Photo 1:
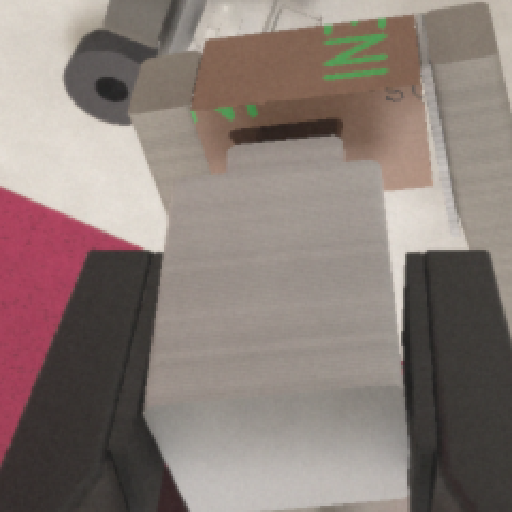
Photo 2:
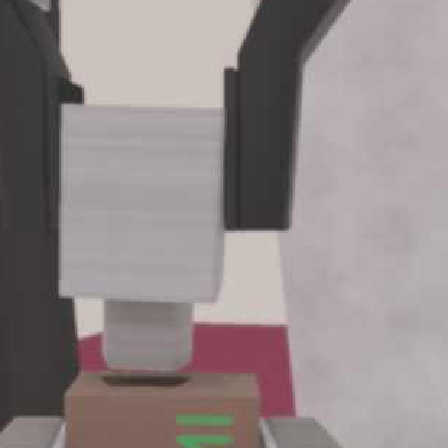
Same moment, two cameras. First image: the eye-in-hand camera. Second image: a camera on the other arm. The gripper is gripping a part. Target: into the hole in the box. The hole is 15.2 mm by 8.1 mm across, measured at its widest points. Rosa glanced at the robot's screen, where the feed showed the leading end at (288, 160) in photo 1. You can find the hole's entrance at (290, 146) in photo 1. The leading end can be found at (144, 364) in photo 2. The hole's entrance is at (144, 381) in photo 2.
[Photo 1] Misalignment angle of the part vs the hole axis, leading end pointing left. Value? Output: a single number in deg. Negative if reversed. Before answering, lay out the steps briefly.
Leading end at (288, 160)
30 mm back along its center line: (288, 360)
If it were straight, that would be at (275, 352)
The difference has a component of 13.3 px right
At about 9.46 px/mm, that's 13.3 / 9.46 = 1.4 mm
Its rear end leans asin(1.4 / 30) = 3° that way, so its leading end points left
Answer: 3
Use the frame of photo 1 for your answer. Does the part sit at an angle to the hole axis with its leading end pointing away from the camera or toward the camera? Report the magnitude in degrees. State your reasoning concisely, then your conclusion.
If it were straight, the part would be seen about 43° from end-on
It's seen about 45° from end-on
Its rear end leans 45 - 43 = 2° away from the camera, so its leading end points toward the camera
Answer: 2° toward
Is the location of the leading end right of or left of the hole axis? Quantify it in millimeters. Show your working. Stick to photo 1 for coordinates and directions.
Leading end at (288, 160), hole at (290, 146)
Gap along the axis ≈ 2.8 mm
Pushed straight in, it lands at (289, 146)
Its miss has a component of 0.9 px left
Scale that way ≈ 7.54 px/mm
Offset = 0.9 / 7.54 = 0.1 mm
Answer: 0.1 mm left
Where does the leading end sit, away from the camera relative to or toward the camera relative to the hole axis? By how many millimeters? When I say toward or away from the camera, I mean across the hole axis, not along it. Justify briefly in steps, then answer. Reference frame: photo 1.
Photo 1: leading end at (288, 160), hole at (290, 146)
Photo 2: leading end at (144, 364), hole at (144, 381)
Let g be the gap along the axis, d the offset away from photo 1's camera, and s the offset to the right in photo 1
s ≈ -0.1 mm
In photo 1 it looks 1.8 mm out along the axis: 0.66 g + 0.75 d = 1.8
In photo 2 it looks 2.8 mm out along the axis: 0.98 g - 0.2 d - 0.06 s = 2.8
Solving: g = 2.8 mm, d = -0.1 mm
Answer: 0.1 mm toward
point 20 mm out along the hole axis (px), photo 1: (282, 260)
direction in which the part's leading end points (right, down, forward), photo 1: [-0.06, -0.69, 0.72]
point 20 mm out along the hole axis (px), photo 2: (144, 259)
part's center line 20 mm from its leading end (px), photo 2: (147, 242)
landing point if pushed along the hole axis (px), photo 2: (144, 381)
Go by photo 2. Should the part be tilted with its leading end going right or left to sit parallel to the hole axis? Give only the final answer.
right
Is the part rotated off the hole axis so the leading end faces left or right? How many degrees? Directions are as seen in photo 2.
2° left
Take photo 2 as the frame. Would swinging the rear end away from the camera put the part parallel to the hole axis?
yes
